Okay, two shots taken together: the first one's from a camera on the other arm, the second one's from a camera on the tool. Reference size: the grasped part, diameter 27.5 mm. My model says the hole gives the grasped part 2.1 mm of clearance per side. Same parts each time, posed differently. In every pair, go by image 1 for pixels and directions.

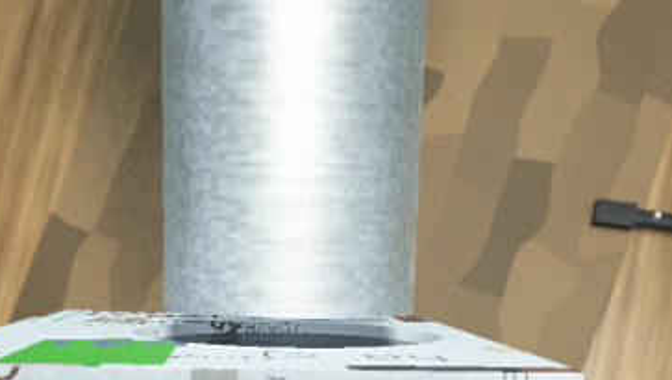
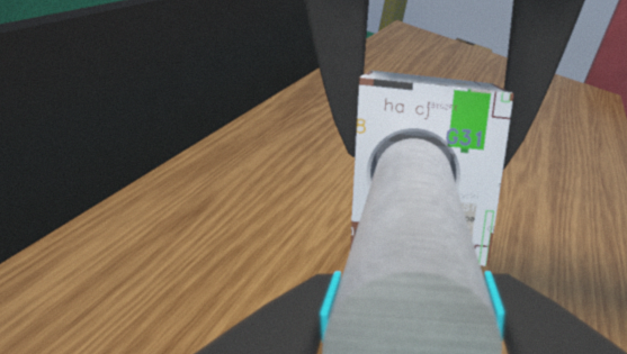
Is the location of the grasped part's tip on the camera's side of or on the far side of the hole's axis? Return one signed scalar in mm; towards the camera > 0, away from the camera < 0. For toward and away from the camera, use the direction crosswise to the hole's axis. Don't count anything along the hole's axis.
0.0

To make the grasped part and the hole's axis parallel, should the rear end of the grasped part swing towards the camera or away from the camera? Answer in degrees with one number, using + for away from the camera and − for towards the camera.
0.0

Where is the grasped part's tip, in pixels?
[288, 309]

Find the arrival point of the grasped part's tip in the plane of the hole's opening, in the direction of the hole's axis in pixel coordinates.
[287, 332]

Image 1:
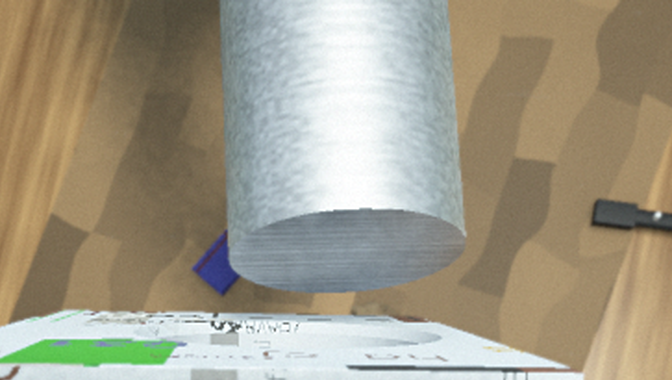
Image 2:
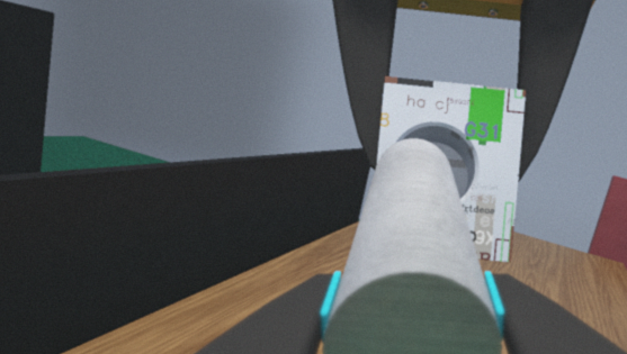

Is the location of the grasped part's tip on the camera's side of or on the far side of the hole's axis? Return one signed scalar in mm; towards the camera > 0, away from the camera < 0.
-6.2

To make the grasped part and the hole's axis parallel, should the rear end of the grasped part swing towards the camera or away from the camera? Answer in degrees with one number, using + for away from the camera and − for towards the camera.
-20.0

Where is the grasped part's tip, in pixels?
[346, 256]

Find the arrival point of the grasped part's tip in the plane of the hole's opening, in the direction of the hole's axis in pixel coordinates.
[344, 329]
